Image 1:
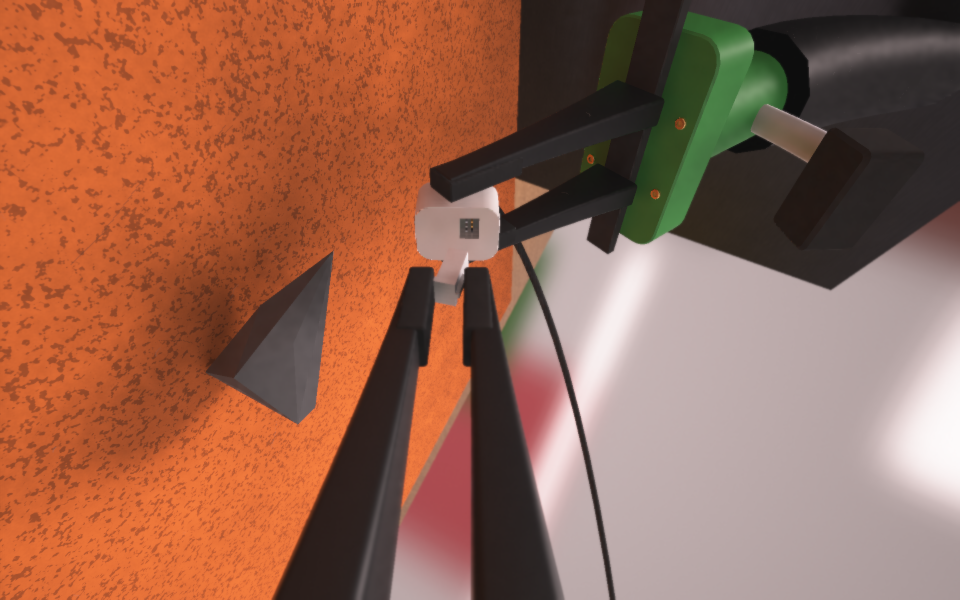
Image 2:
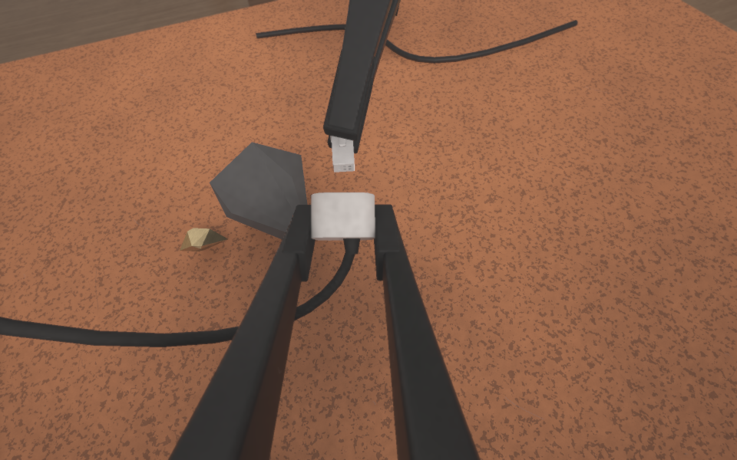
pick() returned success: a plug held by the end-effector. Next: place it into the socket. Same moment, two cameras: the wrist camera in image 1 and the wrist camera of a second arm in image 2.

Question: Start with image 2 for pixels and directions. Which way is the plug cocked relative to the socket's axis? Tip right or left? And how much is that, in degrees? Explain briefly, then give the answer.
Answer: Tip at (344, 168)
10 mm back along its center line: (342, 146)
If it were straight, that would be at (343, 143)
The difference has a component of 1.2 px left
At about 2.48 px/mm, that's 1.2 / 2.48 = 0.5 mm
Its back end leans asin(0.5 / 10) = 3° that way, so its tip points right
So: 3 degrees right

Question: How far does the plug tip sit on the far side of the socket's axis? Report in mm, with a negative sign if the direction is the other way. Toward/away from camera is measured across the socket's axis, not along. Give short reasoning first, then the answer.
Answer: Image 2: tip at (344, 168), socket at (351, 197)
Image 1: tip at (459, 258), socket at (469, 228)
Let g be the gap along the axis, d the offset away from image 2's camera, and s the offset to the right in image 2
s ≈ -2.8 mm
In image 2 it looks 11.6 mm out along the axis: 0.99 g - 0.16 d = 11.6
In image 1 it looks -3.4 mm across the axis (right is positive): -1.0 d - 0.03 s = -3.4
Solving: g = 12.3 mm, d = 3.5 mm
So: 3.5

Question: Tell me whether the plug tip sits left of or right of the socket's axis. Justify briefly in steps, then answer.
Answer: Tip at (344, 168), socket at (351, 197)
Gap along the axis ≈ 12.3 mm
Pushed straight in, it lands at (344, 198)
Its miss has a component of 7.3 px left
Scale that way ≈ 2.56 px/mm
Offset = 7.3 / 2.56 = 2.9 mm
So: left

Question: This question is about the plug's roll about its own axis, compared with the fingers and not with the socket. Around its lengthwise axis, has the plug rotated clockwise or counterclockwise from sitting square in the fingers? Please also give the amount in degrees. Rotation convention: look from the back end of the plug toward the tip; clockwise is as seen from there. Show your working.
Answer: Across its tip, its midline runs from (333, 168) to (354, 167)
Square in the fingers, that would run from (333, 168) to (354, 167)
So it's rolled about 0°
So: 0 degrees

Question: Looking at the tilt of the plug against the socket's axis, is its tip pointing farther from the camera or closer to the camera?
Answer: closer

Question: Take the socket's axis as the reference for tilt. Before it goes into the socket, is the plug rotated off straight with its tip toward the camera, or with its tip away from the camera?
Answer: It's rotated with its tip toward the camera.
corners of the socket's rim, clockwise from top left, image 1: (459, 218), (479, 218), (478, 238), (459, 238)
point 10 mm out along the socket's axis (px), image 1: (469, 246)
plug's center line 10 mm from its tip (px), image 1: (450, 279)
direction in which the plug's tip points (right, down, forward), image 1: [0.24, -0.73, 0.64]
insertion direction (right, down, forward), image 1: [-0.01, -0.72, 0.70]
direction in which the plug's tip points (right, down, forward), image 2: [0.07, 0.94, -0.32]
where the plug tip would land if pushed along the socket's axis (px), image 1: (459, 235)

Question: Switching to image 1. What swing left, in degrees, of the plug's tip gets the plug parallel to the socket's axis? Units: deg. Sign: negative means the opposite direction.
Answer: 15

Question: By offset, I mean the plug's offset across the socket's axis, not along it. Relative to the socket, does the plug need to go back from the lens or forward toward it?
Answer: Forward toward the lens, 3.0 mm.
